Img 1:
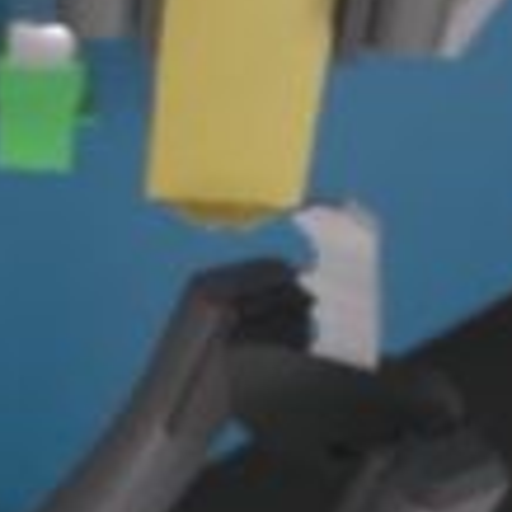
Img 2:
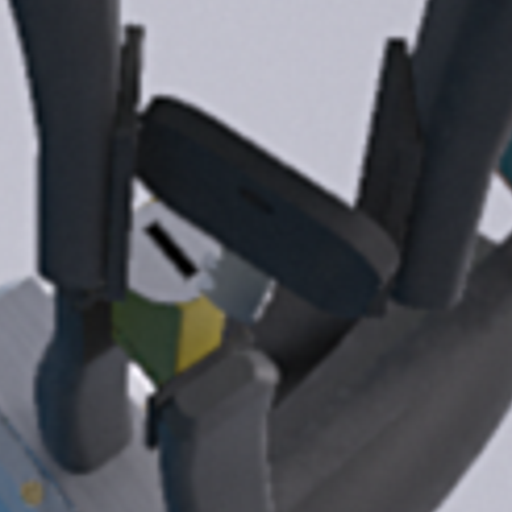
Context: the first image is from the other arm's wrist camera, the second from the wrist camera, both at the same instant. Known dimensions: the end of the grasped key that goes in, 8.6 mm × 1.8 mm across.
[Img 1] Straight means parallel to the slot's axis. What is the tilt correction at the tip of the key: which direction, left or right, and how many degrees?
Right, 8°
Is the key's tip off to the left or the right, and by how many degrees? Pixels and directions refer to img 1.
The left, 8°
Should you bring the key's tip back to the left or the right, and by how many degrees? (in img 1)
The right, 8°
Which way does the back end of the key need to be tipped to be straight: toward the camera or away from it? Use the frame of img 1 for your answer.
The back end needs to be tipped toward the camera.
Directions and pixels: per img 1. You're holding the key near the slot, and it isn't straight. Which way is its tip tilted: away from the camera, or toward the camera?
toward
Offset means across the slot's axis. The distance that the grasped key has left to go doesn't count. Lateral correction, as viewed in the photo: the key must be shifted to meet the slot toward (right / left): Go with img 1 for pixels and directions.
Left
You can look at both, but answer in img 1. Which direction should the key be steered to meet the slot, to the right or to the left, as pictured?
It should be steered to the left.
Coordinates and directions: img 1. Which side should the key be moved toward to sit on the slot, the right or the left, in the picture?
left
